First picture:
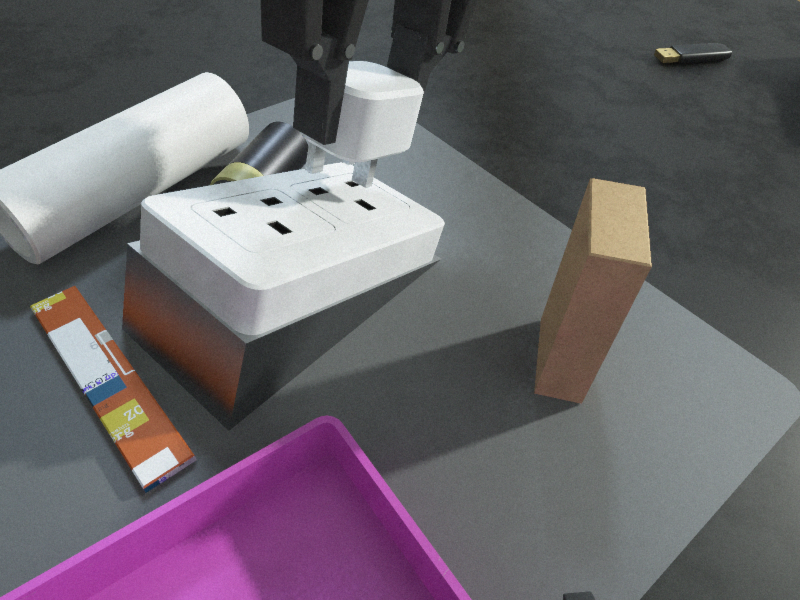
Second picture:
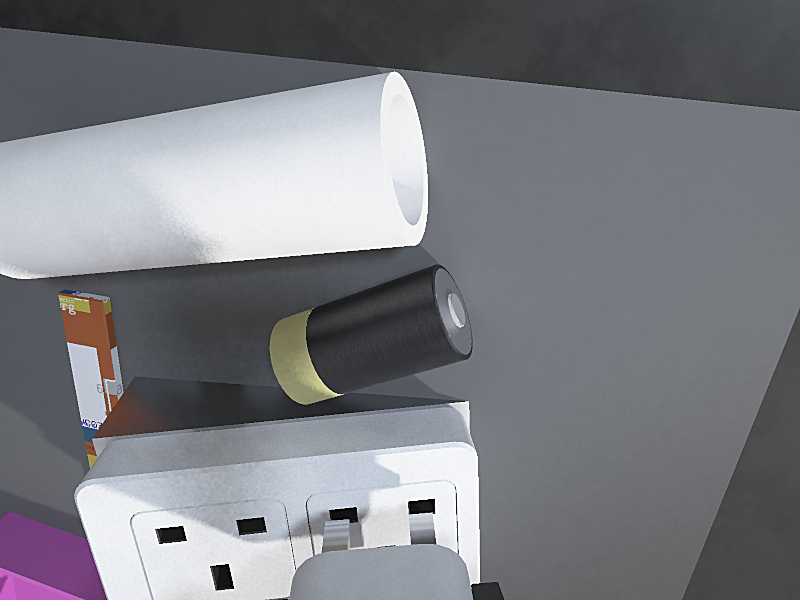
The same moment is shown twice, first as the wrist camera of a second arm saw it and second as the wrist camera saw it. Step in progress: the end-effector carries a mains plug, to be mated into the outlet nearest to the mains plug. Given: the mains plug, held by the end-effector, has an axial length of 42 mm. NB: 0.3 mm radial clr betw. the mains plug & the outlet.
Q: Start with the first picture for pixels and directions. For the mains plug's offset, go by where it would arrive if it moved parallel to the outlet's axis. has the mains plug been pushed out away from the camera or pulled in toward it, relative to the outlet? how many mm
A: pushed out away from the camera, 1.4 mm
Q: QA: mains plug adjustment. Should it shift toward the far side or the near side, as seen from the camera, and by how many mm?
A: Near side, 1.4 mm
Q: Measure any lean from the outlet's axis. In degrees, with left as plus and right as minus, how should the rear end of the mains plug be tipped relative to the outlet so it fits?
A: -2°
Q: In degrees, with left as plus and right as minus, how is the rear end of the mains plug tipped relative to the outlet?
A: +2°
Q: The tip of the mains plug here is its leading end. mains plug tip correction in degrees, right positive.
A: -2
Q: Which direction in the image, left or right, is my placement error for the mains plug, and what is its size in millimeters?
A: Left, 3.5 mm
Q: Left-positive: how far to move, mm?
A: -3.5 mm
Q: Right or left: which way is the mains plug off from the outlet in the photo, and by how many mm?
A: Left, 3.5 mm
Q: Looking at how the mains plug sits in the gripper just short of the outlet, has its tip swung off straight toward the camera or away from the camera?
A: Its tip has swung 2° away from the camera.
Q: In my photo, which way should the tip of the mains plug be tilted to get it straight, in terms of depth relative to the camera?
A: Toward the camera
